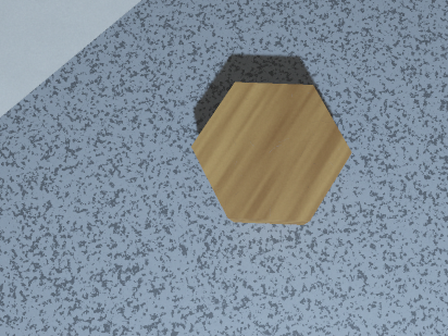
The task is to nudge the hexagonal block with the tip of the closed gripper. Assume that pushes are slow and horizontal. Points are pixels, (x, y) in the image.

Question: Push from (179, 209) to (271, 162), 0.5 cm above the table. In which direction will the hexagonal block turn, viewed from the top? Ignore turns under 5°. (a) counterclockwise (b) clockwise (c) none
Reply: c

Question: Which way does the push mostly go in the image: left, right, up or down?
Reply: right
